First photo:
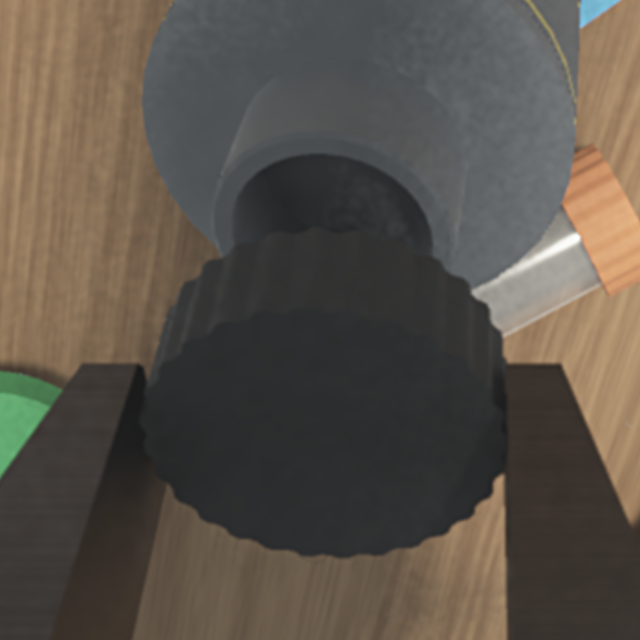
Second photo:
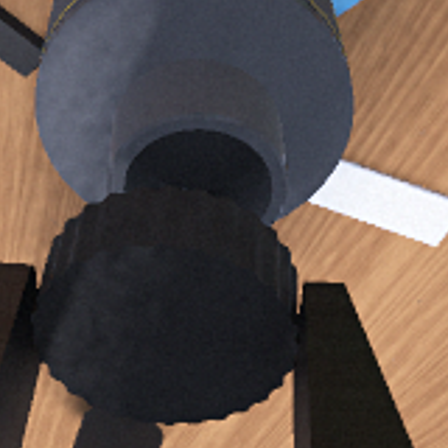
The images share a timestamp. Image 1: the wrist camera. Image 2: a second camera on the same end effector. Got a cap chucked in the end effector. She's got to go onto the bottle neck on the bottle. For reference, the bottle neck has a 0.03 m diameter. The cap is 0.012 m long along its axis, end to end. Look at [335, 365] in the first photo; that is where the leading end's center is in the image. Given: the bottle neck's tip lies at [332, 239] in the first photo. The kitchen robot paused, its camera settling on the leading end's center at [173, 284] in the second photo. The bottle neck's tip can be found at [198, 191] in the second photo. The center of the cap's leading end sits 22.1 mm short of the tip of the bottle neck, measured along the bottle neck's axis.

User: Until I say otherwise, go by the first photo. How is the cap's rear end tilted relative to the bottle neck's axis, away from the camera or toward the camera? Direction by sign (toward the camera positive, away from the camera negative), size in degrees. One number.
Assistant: 1
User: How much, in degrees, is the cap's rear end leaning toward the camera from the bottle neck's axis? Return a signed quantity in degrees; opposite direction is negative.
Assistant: 1
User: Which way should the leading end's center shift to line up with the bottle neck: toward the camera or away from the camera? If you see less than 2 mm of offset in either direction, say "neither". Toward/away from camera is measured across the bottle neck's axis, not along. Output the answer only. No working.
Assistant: neither
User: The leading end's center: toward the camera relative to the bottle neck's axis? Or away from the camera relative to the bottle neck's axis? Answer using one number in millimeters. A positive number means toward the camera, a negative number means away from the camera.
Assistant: 1.2
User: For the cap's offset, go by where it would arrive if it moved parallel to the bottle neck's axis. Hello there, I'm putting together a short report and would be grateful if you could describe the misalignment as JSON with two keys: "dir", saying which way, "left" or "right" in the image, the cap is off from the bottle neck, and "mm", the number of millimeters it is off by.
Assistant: {"dir": "right", "mm": 3.9}
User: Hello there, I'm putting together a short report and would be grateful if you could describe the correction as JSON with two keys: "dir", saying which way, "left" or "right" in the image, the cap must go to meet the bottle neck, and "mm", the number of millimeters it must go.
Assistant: {"dir": "left", "mm": 3.9}
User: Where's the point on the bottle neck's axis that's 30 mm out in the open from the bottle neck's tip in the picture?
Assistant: [284, 417]
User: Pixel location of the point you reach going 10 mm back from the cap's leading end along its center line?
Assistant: [327, 432]
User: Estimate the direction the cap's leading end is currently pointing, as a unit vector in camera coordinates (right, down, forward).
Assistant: [0.00, -0.69, 0.72]
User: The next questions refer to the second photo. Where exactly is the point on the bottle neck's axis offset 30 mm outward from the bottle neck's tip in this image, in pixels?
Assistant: [201, 322]
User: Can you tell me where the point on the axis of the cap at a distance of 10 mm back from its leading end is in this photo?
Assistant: [167, 334]
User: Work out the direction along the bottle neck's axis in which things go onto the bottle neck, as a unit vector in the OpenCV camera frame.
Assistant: [-0.08, -0.69, 0.72]
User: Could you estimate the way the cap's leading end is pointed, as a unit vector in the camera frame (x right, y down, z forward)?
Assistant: [0.00, -0.69, 0.72]
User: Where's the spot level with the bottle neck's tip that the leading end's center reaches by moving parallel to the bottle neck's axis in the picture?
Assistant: [174, 191]
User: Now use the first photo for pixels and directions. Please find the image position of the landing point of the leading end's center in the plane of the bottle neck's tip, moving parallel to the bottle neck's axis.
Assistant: [365, 239]
